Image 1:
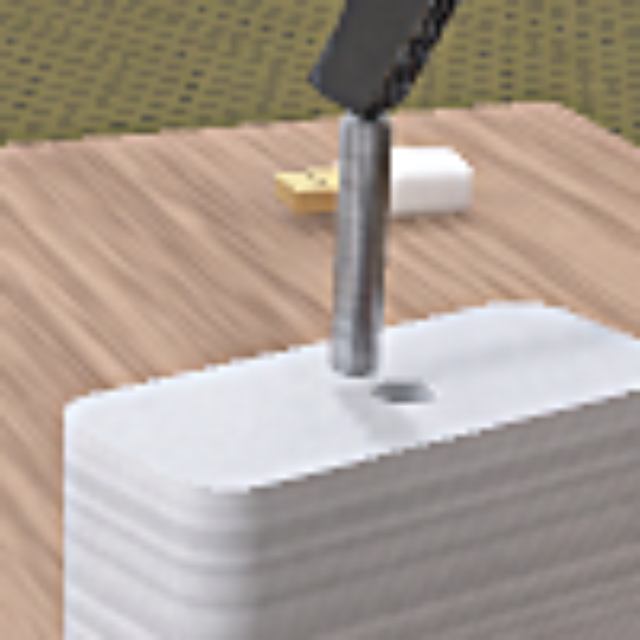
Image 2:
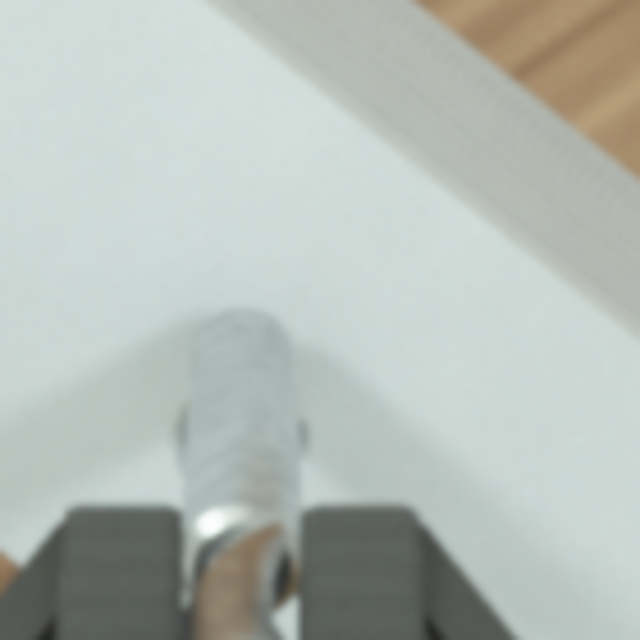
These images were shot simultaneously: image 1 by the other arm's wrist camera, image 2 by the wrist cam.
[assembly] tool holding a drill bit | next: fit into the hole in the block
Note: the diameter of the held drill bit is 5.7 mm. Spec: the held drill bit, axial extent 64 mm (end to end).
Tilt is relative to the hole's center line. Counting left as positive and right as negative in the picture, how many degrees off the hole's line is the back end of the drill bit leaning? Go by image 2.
-2.5°
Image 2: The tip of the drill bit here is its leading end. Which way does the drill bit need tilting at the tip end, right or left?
Right
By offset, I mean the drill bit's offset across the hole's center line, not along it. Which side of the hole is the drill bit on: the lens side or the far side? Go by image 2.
the lens side
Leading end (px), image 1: (354, 371)
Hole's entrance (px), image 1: (405, 392)
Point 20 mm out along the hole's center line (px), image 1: (413, 217)
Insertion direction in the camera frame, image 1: [-0.01, 0.89, 0.45]
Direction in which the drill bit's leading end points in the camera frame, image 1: [-0.03, 0.91, 0.41]
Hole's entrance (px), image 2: (241, 444)
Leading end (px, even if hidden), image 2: (243, 353)
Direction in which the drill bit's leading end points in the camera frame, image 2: [0.00, -0.33, 0.95]
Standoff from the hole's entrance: 1.7 mm
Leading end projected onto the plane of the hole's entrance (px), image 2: (244, 343)
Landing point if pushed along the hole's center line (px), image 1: (353, 385)
